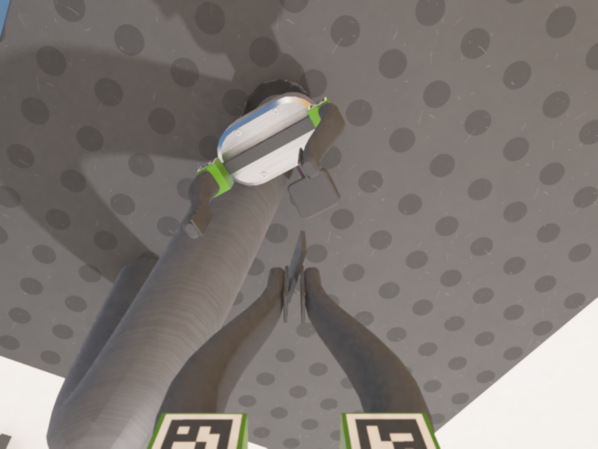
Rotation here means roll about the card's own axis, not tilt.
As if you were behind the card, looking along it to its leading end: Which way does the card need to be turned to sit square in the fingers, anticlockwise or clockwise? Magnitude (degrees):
17° anticlockwise
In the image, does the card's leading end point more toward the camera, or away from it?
away
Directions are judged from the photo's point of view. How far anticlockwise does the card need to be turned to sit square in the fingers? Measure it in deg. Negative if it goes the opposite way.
+17
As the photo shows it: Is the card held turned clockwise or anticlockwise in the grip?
clockwise
